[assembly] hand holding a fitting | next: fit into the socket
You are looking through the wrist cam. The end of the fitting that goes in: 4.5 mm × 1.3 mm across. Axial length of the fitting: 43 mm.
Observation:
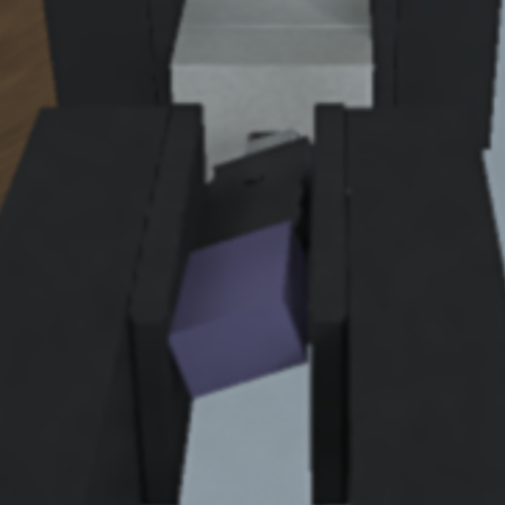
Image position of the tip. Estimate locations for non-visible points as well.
(272, 142)
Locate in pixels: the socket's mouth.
(273, 141)
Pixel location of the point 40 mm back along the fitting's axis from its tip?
(240, 330)
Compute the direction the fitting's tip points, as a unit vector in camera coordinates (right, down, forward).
[-0.01, -0.31, 0.95]
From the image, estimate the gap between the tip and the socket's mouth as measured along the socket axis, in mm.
8 mm
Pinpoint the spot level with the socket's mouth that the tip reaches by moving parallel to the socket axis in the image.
(275, 102)
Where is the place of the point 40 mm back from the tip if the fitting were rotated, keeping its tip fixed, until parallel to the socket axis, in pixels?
(249, 432)
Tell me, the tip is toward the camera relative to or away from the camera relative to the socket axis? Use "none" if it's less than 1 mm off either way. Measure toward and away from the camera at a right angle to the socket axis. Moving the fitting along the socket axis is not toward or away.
Toward
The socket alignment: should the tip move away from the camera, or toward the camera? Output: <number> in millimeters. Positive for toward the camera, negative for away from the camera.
-4
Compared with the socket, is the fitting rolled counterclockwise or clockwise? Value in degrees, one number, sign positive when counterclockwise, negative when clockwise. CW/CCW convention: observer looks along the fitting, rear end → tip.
19
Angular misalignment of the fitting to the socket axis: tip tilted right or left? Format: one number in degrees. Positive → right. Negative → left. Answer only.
1
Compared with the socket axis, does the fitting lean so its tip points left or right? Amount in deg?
Right, 1 deg
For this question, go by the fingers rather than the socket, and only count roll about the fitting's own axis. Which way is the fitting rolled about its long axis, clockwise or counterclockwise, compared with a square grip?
Counterclockwise
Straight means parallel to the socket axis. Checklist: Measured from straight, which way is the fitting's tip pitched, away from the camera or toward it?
The tip is pitched 10° away from the camera.
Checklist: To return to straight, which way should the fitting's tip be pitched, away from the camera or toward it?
The tip should be pitched 10° toward the camera.
